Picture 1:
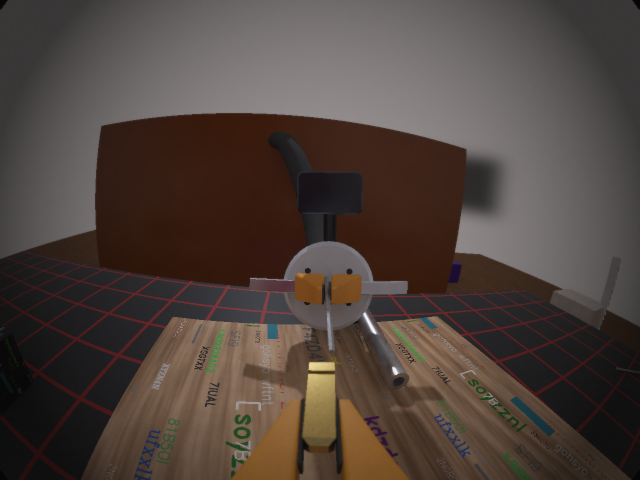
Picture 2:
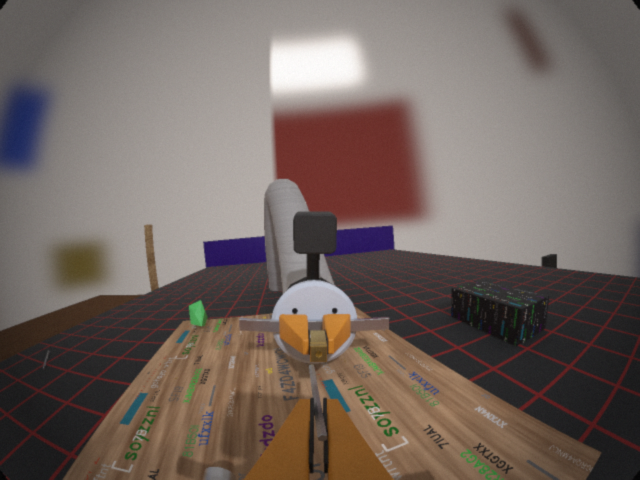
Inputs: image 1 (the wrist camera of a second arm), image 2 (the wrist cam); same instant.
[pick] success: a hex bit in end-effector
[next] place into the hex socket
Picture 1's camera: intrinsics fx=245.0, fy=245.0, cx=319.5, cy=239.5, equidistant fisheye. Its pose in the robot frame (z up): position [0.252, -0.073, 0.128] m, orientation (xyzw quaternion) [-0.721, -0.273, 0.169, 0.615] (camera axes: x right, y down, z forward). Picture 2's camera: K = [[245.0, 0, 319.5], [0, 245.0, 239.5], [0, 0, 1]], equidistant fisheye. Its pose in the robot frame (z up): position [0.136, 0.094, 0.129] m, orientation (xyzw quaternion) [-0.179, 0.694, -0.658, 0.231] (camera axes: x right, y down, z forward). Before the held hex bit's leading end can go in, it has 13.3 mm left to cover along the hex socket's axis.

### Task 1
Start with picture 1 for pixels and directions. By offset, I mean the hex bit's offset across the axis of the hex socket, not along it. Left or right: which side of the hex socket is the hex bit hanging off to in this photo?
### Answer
right
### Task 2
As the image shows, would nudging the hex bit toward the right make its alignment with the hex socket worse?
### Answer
Yes
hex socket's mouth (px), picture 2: (318, 354)
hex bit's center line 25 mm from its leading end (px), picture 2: (314, 385)
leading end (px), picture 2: (311, 366)
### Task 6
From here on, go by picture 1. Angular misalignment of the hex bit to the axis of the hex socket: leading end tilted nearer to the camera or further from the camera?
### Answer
further
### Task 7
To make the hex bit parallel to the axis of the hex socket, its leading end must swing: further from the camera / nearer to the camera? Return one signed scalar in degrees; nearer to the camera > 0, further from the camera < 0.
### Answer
4.5
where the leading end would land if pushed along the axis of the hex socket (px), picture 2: (311, 357)
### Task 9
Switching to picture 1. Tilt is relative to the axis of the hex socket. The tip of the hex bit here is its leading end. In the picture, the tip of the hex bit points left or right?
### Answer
right
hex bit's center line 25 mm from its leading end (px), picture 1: (328, 316)
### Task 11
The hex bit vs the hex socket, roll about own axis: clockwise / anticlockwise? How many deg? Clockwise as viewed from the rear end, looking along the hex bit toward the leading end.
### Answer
Can't tell exactly from this view: somewhere between 4.0 degrees anticlockwise and 52.0 degrees anticlockwise. I'd look again from closer, or from another side.
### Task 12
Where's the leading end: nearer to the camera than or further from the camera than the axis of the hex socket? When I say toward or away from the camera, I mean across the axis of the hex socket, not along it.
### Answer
further
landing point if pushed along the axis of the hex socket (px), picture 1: (331, 373)
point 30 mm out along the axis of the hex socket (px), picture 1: (323, 325)
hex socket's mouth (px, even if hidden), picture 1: (321, 370)
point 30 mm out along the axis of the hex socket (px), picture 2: (320, 377)
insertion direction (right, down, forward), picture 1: [-0.03, 0.30, -0.95]
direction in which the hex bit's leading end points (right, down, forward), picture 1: [0.02, 0.38, -0.93]
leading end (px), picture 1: (331, 351)
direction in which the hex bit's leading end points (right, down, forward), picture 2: [-0.08, 0.17, 0.98]
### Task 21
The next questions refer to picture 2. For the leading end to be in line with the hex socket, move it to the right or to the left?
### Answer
right
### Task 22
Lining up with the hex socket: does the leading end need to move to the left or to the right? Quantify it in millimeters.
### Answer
4 mm right
